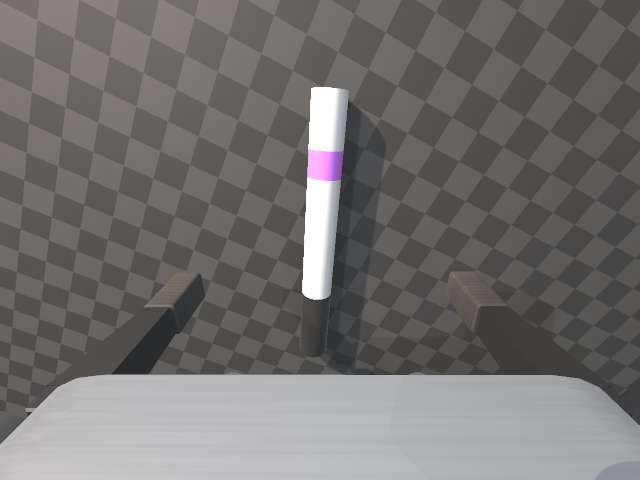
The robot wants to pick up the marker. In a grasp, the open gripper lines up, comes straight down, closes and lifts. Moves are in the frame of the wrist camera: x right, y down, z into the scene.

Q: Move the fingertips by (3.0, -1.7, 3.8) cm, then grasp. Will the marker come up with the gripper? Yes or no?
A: Yes

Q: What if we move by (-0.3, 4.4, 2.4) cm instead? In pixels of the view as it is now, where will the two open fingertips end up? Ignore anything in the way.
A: (217, 370) and (416, 370)

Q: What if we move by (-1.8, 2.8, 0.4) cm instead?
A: (162, 353) and (396, 353)

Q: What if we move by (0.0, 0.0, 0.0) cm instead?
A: (204, 285) and (447, 284)

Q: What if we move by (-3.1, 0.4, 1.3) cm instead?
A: (145, 289) and (361, 288)

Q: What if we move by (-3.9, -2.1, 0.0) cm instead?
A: (103, 229) and (345, 227)

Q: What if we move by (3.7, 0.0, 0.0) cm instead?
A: (299, 285) and (543, 284)

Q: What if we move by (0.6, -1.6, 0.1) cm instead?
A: (221, 244) and (461, 243)
